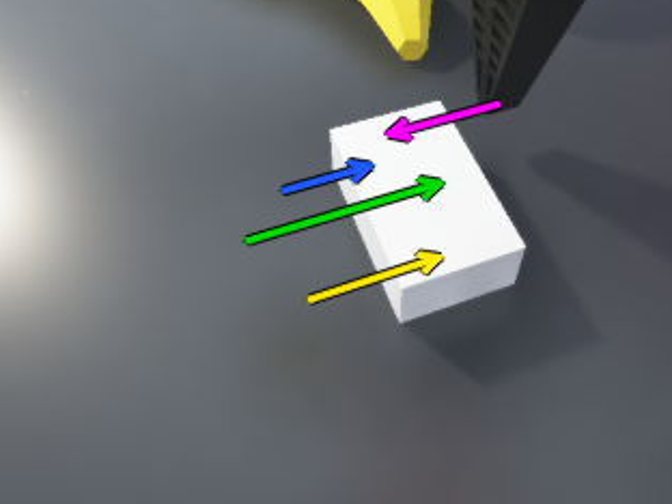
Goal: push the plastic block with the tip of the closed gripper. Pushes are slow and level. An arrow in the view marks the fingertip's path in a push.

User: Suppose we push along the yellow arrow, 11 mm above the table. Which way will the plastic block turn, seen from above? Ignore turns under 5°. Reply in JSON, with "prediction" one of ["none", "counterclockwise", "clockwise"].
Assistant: {"prediction": "counterclockwise"}
